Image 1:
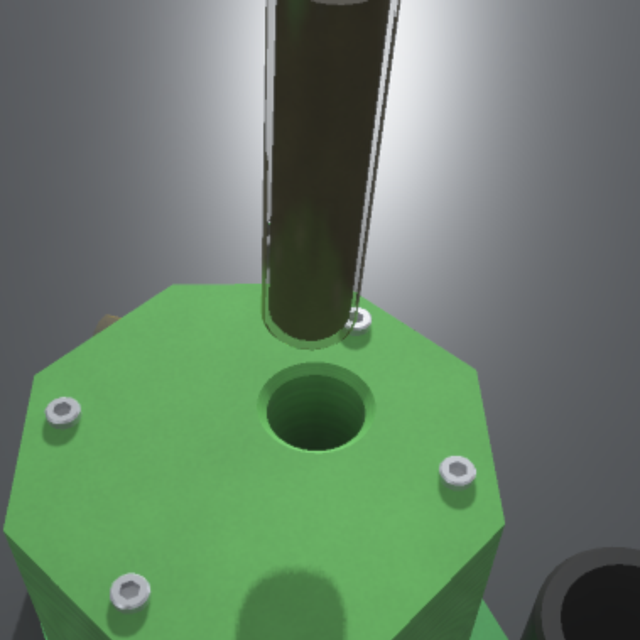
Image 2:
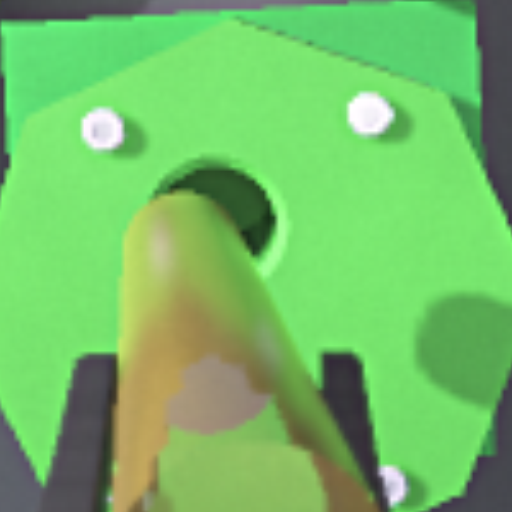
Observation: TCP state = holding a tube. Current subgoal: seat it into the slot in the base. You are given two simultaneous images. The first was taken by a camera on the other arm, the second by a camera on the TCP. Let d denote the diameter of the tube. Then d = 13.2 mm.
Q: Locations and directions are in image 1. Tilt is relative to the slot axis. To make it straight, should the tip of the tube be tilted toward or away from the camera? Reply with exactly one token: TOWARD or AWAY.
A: TOWARD
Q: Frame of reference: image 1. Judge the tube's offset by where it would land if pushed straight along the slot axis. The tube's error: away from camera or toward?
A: Away from the camera.
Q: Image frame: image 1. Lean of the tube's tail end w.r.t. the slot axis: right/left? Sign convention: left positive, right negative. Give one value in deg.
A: -2
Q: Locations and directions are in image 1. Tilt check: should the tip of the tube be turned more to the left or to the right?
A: right
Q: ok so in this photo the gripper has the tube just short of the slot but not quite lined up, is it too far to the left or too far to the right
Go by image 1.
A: too far to the left
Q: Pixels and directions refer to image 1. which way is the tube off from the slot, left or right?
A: left
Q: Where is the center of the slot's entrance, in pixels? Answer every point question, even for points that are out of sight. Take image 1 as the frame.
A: x=316, y=405
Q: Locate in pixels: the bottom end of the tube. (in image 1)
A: x=308, y=316
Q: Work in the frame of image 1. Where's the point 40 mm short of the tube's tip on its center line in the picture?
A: x=327, y=66
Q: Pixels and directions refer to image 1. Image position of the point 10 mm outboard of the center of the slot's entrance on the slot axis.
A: x=317, y=359
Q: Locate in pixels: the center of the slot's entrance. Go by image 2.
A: x=216, y=226
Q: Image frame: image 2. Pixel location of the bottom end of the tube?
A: x=182, y=249
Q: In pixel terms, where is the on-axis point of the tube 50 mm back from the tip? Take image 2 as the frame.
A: x=206, y=361
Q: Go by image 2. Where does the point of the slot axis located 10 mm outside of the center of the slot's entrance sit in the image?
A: x=213, y=240
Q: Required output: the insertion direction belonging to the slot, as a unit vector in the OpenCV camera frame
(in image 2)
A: [0.00, 0.01, 1.00]
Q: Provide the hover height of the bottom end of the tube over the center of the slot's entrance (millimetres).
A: 15.5 mm
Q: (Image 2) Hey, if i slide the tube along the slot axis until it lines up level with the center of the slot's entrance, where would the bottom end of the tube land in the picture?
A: x=189, y=228
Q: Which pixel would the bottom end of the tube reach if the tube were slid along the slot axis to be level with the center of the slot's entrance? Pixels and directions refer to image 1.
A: x=307, y=390
